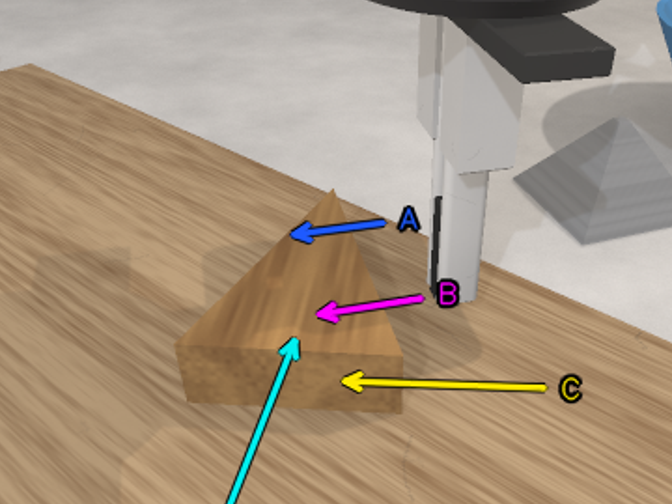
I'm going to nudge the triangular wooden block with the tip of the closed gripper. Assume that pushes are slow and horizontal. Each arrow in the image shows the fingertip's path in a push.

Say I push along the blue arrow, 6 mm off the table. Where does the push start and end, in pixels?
From [382, 222] to [294, 234]

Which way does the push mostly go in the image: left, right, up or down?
left

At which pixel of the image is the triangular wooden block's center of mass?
[308, 312]

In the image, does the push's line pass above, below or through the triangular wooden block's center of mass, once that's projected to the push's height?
Above it

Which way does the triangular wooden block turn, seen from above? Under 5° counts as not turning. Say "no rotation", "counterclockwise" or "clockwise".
counterclockwise
